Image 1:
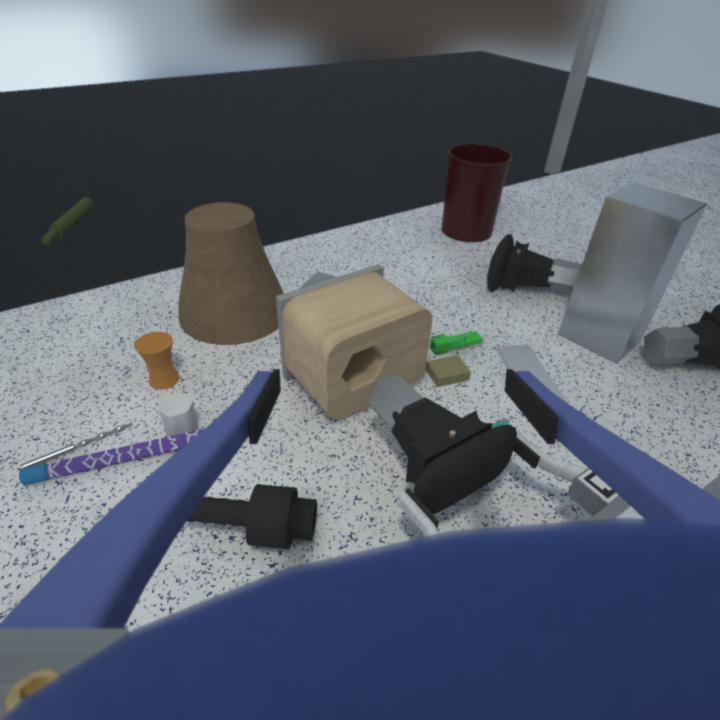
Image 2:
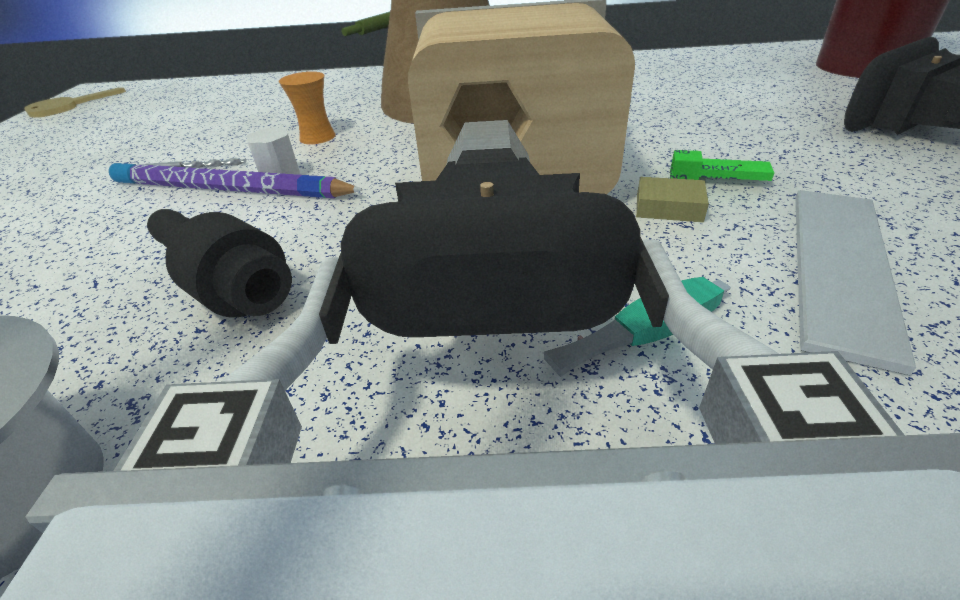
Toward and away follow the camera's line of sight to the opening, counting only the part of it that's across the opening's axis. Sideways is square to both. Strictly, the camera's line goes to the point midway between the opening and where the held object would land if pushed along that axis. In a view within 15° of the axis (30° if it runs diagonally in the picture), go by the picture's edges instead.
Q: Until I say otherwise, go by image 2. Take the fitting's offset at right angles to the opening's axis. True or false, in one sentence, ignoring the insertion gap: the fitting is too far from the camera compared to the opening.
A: True, it is too far from the camera.
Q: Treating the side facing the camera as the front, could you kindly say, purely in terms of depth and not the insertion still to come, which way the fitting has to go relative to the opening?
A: Toward the front
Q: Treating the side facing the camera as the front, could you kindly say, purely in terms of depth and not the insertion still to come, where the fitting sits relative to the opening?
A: Behind it
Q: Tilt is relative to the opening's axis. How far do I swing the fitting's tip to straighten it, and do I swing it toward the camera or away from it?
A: 2°, toward the camera
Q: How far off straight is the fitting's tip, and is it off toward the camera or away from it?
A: 2°, away from the camera
